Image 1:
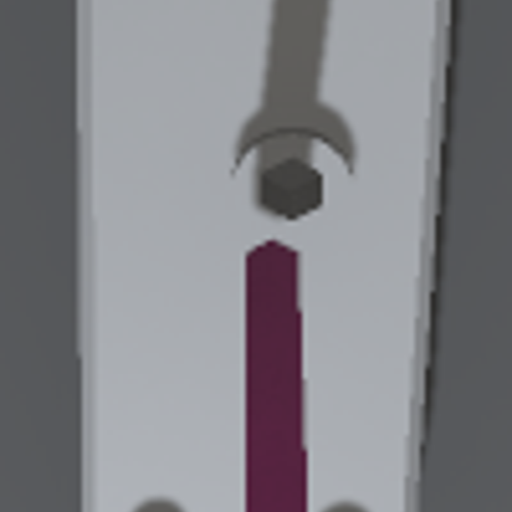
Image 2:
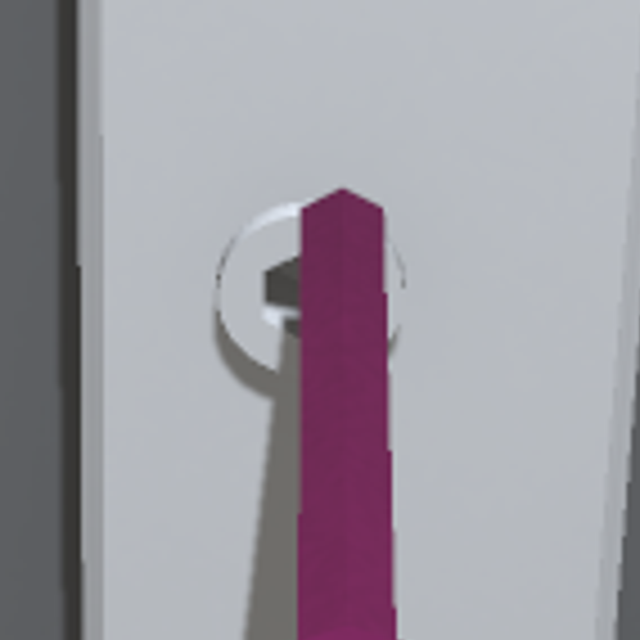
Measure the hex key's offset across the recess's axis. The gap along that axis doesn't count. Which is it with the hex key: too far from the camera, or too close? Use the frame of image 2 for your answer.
Too close to the camera, 5 mm.
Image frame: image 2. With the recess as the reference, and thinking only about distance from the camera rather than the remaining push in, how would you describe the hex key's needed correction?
Further from the camera
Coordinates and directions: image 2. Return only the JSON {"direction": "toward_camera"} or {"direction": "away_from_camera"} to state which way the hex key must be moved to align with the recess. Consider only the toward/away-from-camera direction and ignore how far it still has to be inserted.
{"direction": "away_from_camera"}
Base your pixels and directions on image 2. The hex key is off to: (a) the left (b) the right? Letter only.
b
